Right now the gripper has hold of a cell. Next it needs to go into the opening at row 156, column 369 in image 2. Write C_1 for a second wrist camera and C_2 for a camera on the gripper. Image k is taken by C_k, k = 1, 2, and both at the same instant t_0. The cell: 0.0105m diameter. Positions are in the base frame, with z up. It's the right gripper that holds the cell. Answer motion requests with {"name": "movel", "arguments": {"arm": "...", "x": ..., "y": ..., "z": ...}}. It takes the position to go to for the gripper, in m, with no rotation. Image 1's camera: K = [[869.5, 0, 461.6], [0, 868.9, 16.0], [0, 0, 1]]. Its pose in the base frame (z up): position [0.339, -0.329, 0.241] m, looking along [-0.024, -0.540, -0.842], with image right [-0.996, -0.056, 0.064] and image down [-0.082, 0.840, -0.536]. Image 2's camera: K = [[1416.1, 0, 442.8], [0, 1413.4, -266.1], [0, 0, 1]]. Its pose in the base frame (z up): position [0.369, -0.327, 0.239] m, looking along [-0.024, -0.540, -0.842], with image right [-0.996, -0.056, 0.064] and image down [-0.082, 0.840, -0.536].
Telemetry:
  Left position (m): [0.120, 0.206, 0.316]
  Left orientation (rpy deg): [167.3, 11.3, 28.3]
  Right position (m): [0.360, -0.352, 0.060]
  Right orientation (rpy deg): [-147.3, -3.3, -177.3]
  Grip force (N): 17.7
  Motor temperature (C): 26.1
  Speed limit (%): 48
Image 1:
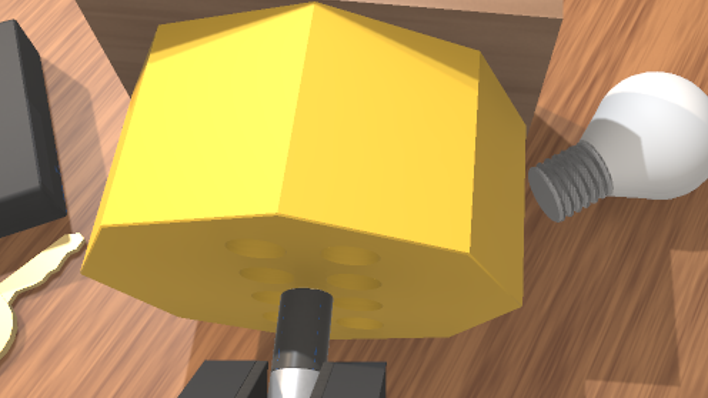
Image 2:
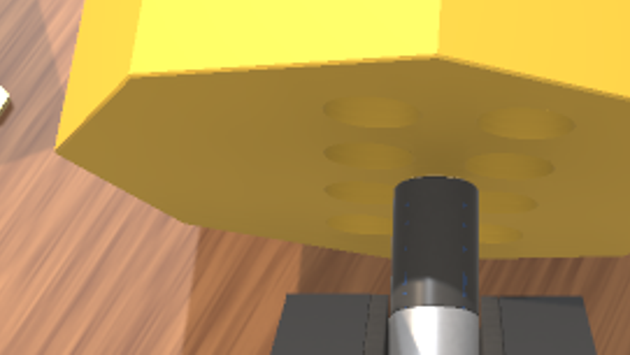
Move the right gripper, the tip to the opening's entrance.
{"name": "movel", "arguments": {"arm": "right", "x": 0.369, "y": -0.355, "z": 0.060}}
